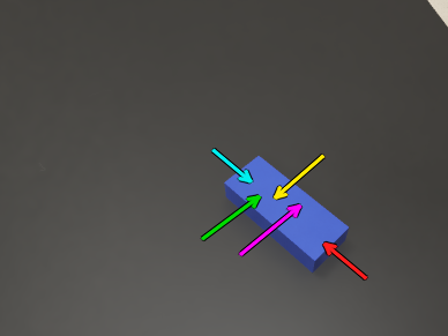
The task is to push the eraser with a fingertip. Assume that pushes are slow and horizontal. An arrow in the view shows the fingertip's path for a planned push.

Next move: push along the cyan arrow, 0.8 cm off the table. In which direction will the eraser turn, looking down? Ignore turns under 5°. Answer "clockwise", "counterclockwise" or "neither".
neither
